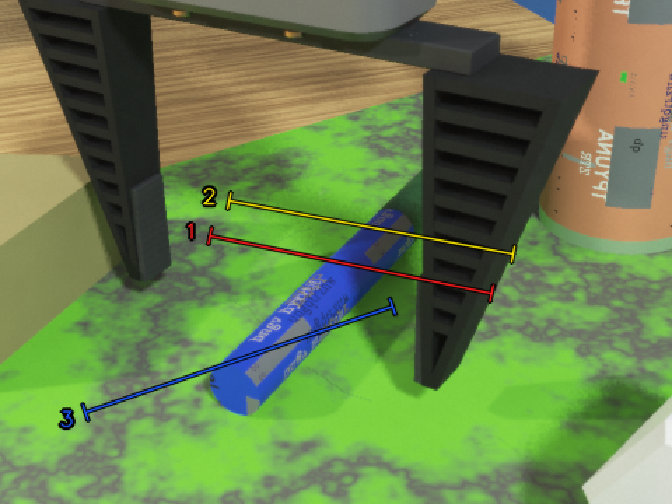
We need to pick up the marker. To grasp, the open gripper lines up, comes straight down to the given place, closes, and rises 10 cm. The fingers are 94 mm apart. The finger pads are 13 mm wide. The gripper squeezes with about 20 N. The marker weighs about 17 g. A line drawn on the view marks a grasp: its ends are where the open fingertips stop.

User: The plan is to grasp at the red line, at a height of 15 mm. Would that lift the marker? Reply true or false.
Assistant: false
